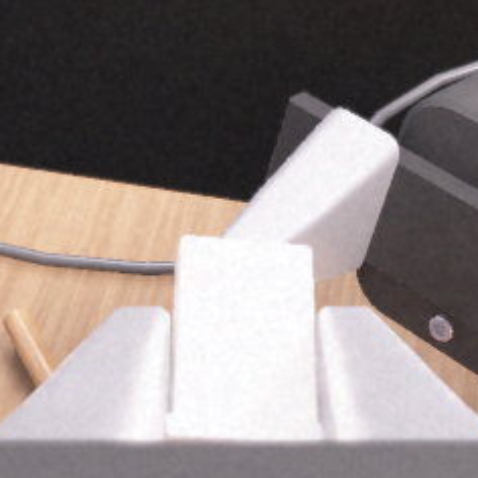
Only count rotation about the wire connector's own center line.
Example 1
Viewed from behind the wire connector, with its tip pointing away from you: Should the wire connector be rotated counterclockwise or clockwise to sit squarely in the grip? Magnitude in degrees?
9° counterclockwise
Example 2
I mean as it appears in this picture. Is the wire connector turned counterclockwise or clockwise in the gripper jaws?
clockwise
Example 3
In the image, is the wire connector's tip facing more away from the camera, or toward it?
away
